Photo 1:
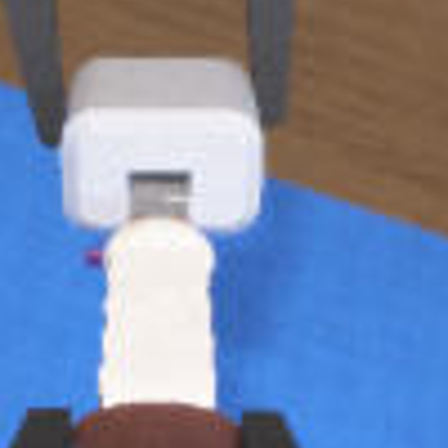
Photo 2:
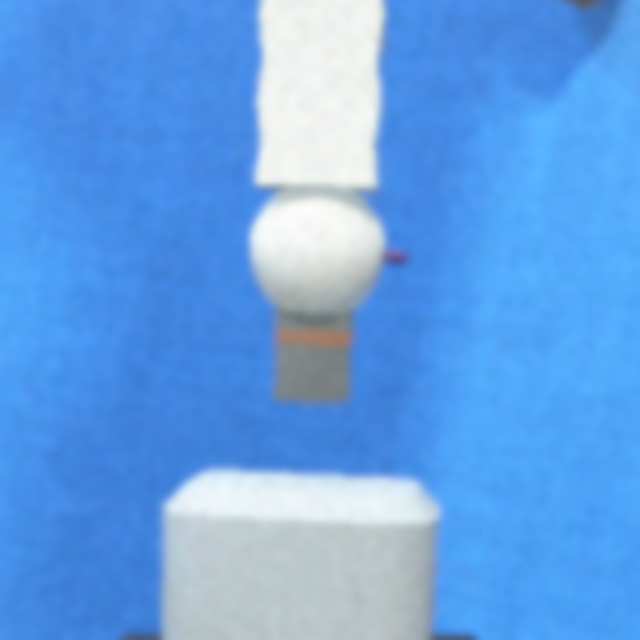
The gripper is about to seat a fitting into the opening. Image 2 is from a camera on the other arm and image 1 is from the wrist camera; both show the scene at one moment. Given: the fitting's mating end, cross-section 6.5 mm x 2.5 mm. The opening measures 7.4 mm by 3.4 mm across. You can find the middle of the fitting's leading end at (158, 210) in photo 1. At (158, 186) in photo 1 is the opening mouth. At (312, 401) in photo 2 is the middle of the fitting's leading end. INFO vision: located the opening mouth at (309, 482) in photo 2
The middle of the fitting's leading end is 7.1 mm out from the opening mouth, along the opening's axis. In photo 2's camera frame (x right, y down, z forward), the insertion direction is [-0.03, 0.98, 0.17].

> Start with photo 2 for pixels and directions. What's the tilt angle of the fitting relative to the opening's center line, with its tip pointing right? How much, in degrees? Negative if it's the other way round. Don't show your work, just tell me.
0

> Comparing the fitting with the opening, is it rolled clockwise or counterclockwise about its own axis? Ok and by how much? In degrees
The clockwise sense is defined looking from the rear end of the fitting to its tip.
0 degrees
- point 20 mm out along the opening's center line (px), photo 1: (158, 259)
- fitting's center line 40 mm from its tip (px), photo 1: (157, 389)
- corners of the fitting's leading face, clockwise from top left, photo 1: (129, 199), (187, 200), (187, 220), (129, 220)
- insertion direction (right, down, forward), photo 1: [0.02, -0.43, 0.90]
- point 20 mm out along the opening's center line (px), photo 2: (317, 250)
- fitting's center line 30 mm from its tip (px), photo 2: (324, 41)
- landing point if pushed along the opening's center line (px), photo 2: (309, 482)
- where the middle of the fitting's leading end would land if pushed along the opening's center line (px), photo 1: (158, 186)

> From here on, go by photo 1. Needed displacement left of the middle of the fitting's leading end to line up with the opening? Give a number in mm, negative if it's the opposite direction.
0.0
